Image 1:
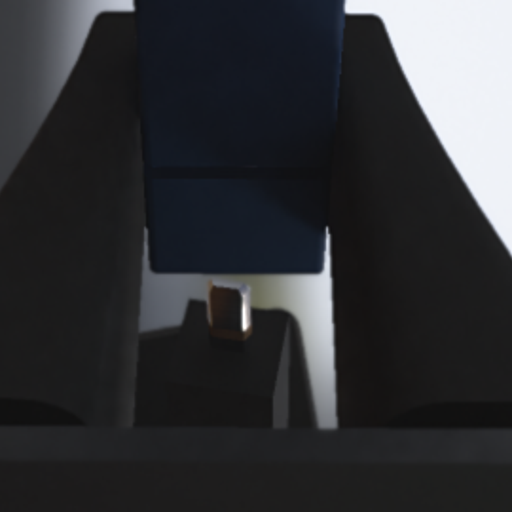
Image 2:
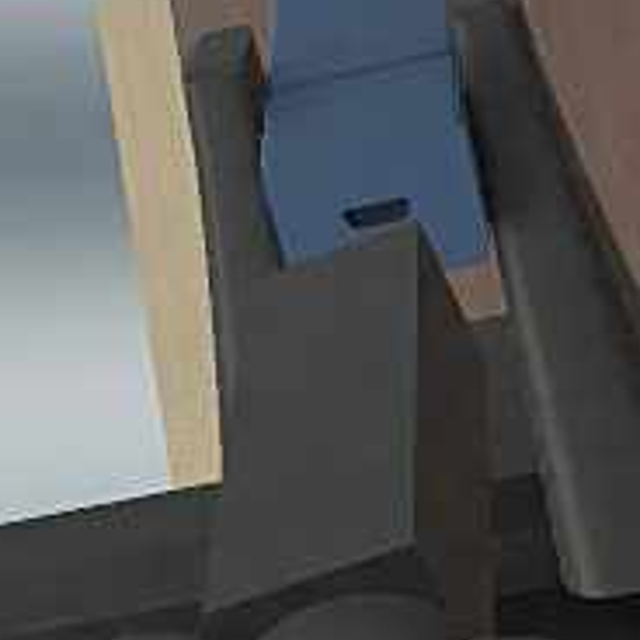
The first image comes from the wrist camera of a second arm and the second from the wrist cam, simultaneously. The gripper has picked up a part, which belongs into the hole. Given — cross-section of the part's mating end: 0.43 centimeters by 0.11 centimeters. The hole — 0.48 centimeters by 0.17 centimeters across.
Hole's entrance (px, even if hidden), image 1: (237, 224)
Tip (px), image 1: (226, 283)
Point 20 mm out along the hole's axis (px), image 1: (235, 372)
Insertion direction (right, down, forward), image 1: [0.02, -0.79, -0.62]
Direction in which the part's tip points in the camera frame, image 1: [-0.01, -0.77, -0.63]
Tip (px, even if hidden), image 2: (372, 243)
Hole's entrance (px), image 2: (377, 214)
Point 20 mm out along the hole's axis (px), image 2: (379, 372)
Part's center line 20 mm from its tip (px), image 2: (363, 421)
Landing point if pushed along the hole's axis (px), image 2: (371, 140)
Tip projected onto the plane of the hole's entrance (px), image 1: (227, 177)

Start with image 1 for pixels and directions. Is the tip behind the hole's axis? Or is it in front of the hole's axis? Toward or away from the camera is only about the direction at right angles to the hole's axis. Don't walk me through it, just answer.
Behind

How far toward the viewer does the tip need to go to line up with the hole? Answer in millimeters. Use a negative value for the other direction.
5

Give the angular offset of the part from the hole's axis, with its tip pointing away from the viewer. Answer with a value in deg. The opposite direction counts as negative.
-1

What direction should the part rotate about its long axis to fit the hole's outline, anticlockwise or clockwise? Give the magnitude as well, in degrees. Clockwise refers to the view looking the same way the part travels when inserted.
10 degrees clockwise

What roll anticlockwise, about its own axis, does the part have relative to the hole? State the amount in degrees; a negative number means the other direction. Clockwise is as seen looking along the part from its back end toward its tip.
10

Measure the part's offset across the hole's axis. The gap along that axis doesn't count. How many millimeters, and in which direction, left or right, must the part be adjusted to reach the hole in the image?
1 mm, right

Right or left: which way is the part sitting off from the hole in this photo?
left
